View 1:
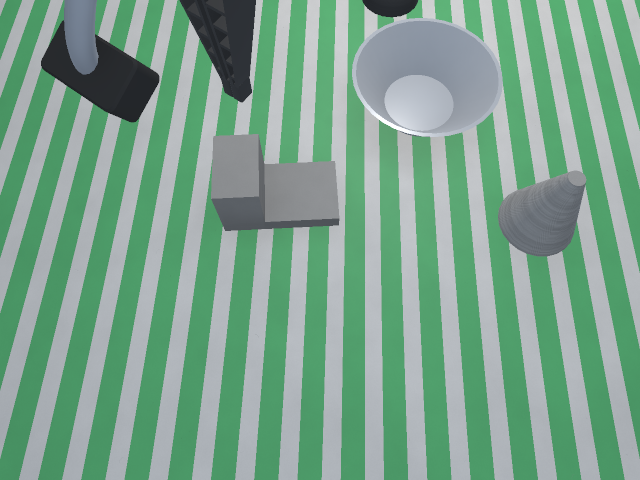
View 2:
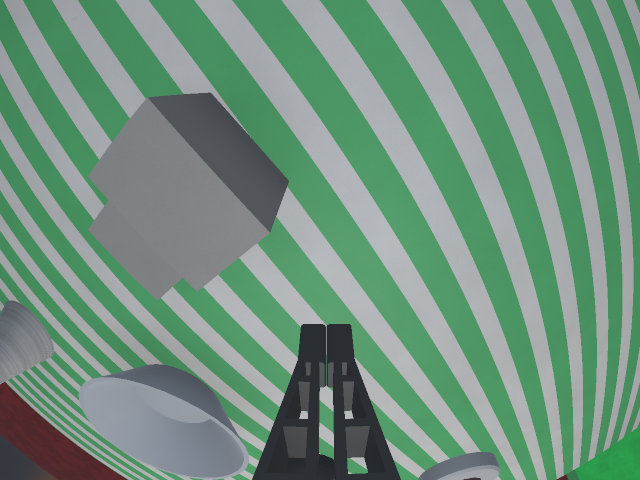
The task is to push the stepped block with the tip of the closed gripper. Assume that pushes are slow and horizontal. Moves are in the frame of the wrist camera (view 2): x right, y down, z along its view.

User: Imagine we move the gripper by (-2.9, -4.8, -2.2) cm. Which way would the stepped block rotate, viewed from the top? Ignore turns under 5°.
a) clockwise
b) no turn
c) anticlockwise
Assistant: c

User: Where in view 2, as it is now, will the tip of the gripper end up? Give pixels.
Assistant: (236, 209)

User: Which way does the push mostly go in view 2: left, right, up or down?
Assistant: up

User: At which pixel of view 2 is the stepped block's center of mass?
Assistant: (185, 194)
